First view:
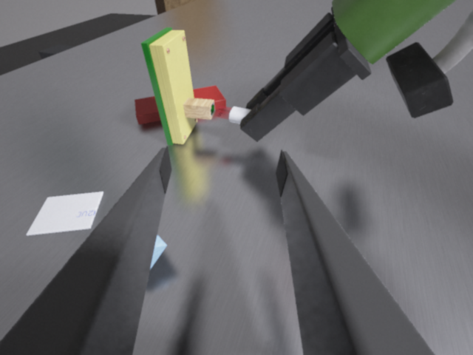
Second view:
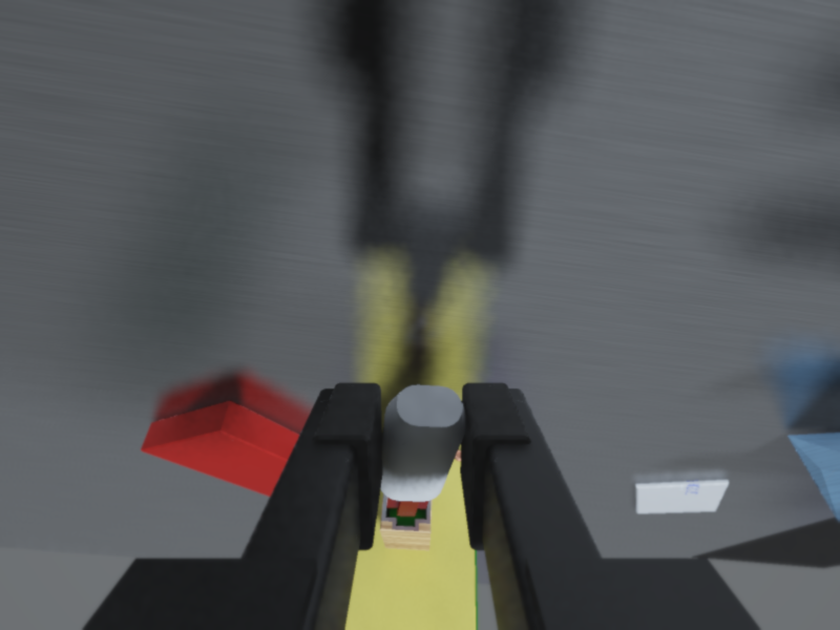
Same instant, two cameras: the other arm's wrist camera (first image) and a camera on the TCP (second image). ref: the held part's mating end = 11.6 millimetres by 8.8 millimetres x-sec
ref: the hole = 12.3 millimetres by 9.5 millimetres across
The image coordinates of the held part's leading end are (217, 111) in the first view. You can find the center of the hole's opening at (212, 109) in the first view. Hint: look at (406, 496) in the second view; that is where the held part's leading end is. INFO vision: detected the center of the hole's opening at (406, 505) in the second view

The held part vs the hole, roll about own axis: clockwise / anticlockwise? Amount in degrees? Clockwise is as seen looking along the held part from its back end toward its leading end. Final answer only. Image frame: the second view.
3° anticlockwise
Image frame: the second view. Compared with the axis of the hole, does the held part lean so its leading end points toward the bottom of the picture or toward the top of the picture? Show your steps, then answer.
Leading end at (406, 496)
50 mm back along its center line: (425, 420)
If it were straight, that would be at (400, 431)
The difference has a component of 12.0 px toward the top of the picture
At about 4.47 px/mm, that's 12.0 / 4.47 = 2.7 mm
Its back end leans asin(2.7 / 50) = 3° that way, so its leading end points toward the bottom of the picture
So: down
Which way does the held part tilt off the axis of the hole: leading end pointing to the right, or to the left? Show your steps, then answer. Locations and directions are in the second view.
Leading end at (406, 496)
50 mm back along its center line: (425, 420)
If it were straight, that would be at (400, 431)
The difference has a component of 25.2 px to the right
At about 4.7 px/mm, that's 25.2 / 4.7 = 5.4 mm
Its back end leans asin(5.4 / 50) = 6° that way, so its leading end points to the left
So: left
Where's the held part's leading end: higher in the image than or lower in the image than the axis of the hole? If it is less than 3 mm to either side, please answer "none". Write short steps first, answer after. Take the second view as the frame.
Leading end at (406, 496), hole at (406, 505)
Gap along the axis ≈ 5.5 mm
Pushed straight in, it lands at (406, 501)
Its miss has a component of 4.1 px toward the top of the picture
Scale that way ≈ 3.45 px/mm
Offset = 4.1 / 3.45 = 1.2 mm
So: none
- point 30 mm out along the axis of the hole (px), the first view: (241, 112)
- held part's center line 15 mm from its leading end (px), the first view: (231, 114)
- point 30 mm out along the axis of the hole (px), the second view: (403, 475)
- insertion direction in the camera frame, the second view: [0.00, 0.59, 0.81]
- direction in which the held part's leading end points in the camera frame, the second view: [-0.11, 0.63, 0.77]
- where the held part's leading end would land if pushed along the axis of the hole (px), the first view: (212, 110)
